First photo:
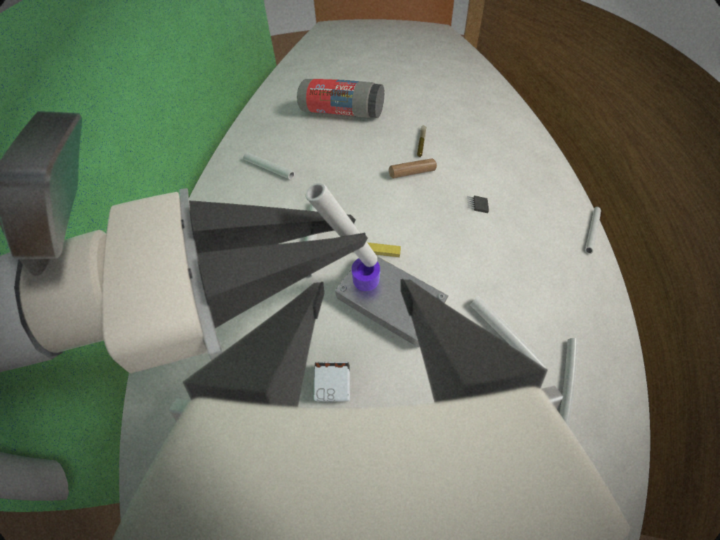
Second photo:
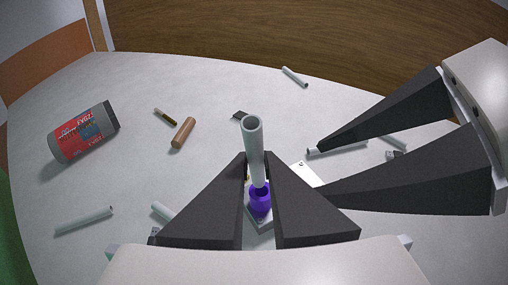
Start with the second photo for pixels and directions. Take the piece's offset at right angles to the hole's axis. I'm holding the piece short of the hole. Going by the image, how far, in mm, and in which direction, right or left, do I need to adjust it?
2 mm, right
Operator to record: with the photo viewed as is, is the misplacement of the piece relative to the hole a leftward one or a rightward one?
Leftward
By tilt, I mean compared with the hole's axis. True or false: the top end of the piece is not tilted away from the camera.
True
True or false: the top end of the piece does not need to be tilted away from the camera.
False
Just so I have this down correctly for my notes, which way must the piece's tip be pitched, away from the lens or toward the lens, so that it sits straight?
Toward
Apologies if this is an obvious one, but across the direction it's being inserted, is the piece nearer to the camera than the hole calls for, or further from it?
further
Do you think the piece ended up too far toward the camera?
No
